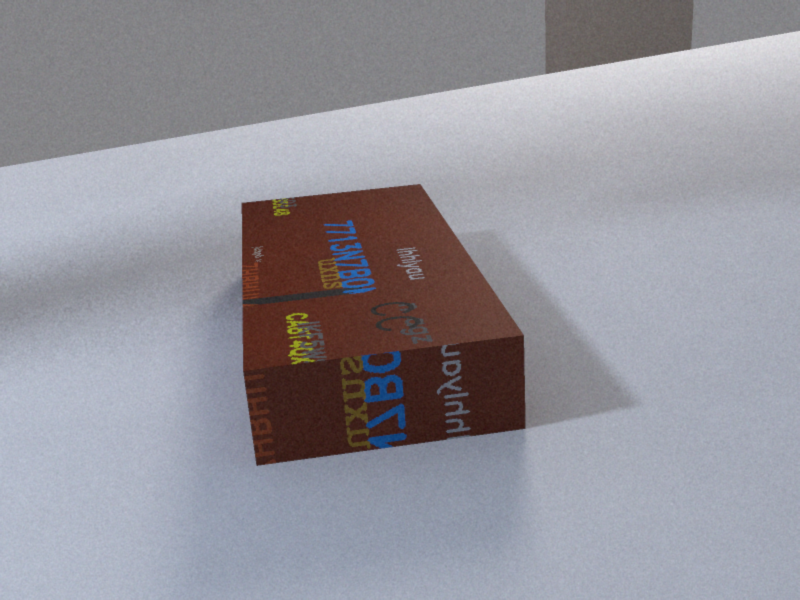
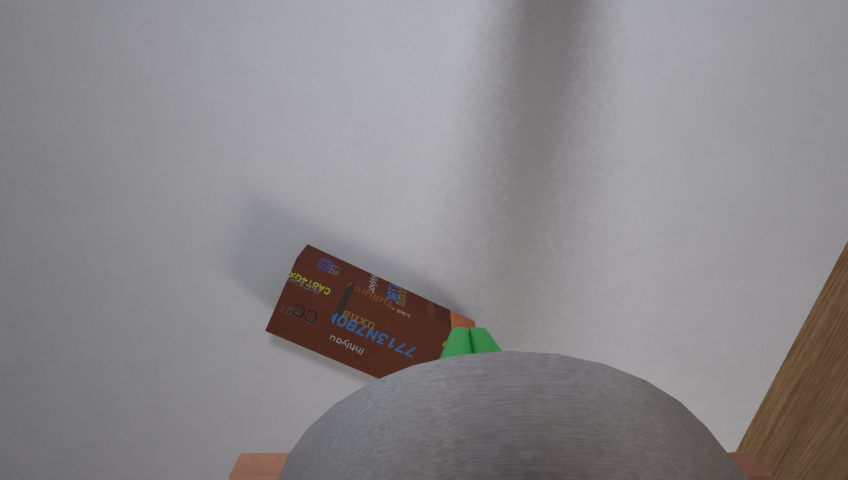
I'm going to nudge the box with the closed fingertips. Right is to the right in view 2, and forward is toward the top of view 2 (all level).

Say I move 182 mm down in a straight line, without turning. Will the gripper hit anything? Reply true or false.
false
